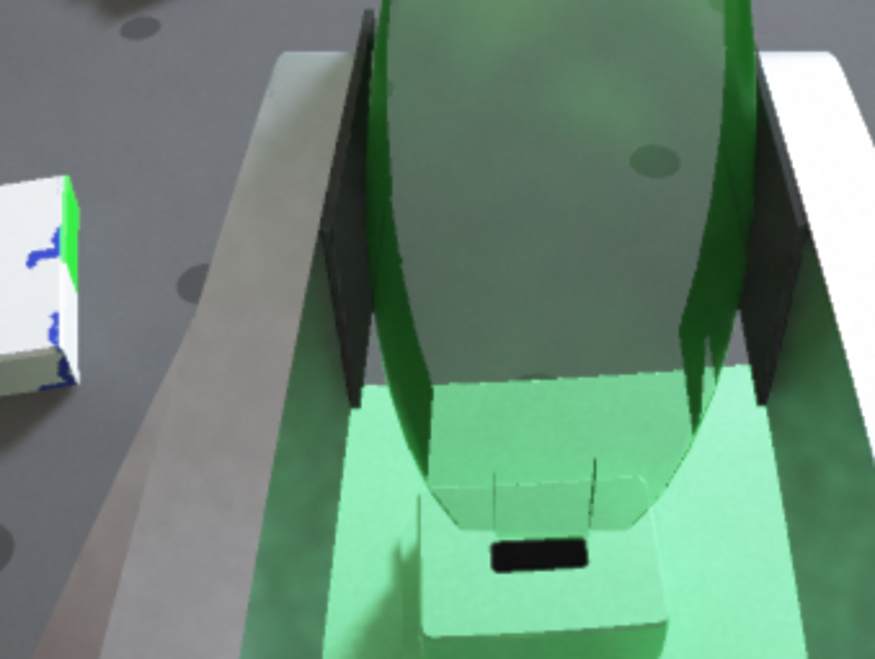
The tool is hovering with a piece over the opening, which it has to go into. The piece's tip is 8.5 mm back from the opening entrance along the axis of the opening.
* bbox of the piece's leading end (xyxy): [497, 515, 587, 539]
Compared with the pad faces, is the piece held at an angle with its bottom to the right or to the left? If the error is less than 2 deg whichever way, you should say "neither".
neither
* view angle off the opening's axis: 30 deg
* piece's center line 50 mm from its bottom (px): (561,34)
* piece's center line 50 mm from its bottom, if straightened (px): (554,46)
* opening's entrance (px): (539,554)
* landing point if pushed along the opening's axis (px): (540,574)
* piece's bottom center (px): (542,527)
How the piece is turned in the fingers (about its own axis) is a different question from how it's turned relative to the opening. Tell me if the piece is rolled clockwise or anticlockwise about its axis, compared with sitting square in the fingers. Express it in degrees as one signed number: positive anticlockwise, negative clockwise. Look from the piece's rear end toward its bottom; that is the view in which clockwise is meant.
0
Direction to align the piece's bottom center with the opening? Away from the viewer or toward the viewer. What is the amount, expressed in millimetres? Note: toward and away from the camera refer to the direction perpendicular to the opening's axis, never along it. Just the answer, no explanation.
away, 2.2 mm
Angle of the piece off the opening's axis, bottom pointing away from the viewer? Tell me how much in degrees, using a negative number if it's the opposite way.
-1
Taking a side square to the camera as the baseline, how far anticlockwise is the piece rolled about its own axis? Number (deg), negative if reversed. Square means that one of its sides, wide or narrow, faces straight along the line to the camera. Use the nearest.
3
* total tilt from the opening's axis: 1 deg
